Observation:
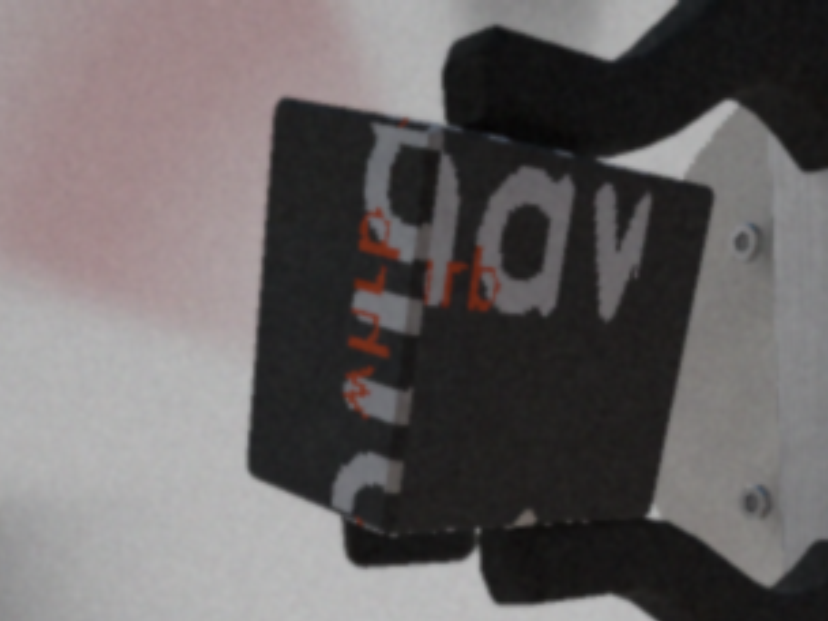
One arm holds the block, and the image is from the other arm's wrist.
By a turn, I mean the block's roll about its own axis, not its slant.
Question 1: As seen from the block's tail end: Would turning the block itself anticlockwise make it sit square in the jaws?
no
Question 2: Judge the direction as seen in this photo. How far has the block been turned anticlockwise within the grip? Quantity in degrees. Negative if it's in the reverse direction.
-18
